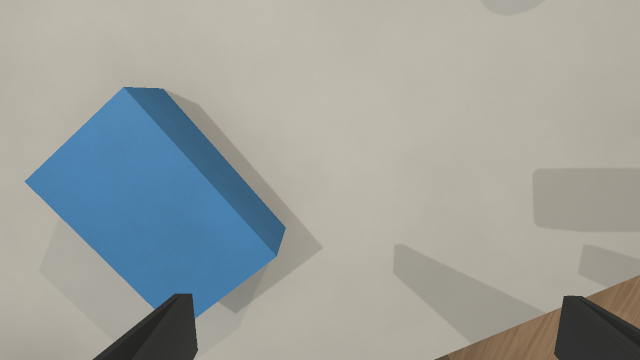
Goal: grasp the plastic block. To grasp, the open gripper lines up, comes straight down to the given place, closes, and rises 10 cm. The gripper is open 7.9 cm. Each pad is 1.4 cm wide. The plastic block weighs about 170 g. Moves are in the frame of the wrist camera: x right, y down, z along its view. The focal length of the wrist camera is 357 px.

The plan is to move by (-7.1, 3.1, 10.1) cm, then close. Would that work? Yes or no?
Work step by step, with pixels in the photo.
Open fingertips: (124, 303) and (280, 304)
Their height above the table: 1.9 cm
Way in: clear.
The fingers overlap it by 1.5 cm from their tips.
They meet a corner or a slope.
That's too steep for friction to hold.
Answer: No
